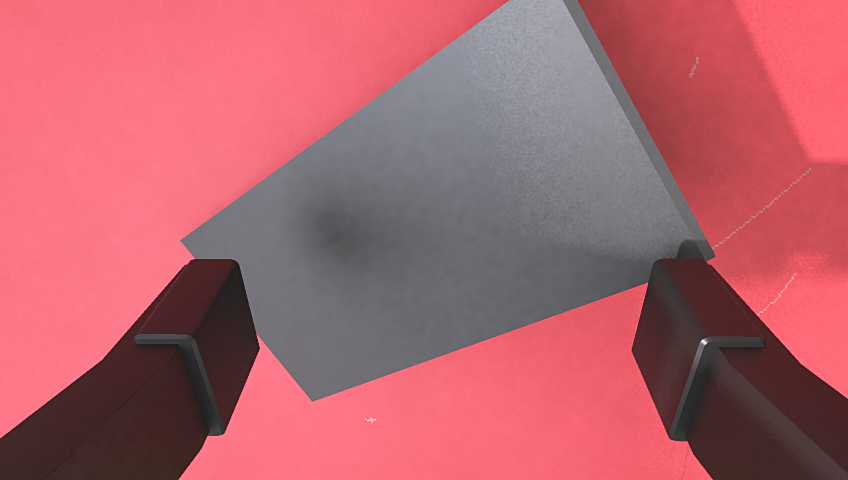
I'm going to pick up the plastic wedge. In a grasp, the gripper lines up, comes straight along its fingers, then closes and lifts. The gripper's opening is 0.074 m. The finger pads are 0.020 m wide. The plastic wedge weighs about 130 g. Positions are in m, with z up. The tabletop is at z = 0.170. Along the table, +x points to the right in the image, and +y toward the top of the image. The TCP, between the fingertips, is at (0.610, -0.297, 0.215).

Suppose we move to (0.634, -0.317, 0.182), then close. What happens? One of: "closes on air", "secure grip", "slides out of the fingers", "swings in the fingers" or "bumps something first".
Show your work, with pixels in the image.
Open fingertips: (393, 328) and (679, 329)
Their height above the table: 0.012 m
Way in: a finger hits the plastic wedge at (391, 370).
Answer: bumps something first
